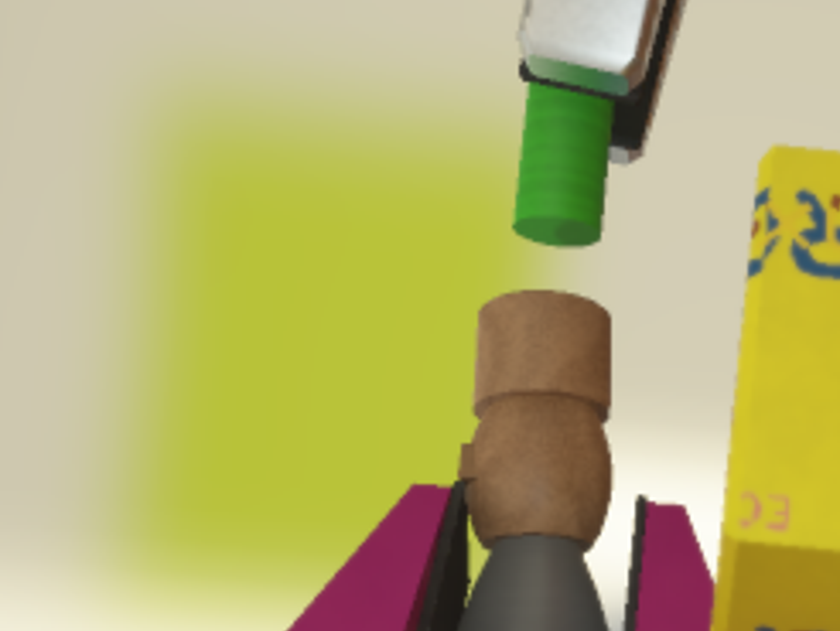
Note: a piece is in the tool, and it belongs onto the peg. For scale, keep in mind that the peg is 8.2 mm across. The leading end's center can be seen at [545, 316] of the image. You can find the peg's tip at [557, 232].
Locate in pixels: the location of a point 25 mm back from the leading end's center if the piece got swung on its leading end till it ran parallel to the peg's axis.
[518, 583]
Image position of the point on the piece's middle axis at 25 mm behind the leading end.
[535, 579]
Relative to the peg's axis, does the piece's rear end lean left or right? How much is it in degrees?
right, 3.4°
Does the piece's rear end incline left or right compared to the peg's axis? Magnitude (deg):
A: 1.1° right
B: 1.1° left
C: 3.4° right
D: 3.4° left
C
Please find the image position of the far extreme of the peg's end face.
[555, 246]
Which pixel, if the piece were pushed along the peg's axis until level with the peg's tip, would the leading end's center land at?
[553, 240]
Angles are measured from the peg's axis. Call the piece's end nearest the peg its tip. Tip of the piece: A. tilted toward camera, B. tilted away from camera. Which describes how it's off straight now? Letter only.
B
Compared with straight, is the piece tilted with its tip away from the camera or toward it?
It's tilted with its tip away from the camera.
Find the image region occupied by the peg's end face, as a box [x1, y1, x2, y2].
[512, 216, 601, 247]
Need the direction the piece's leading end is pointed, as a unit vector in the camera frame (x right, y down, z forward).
[-0.01, -0.95, 0.32]
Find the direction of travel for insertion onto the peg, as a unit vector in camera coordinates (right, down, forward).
[0.07, -0.98, 0.21]
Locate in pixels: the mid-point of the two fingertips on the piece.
[551, 538]
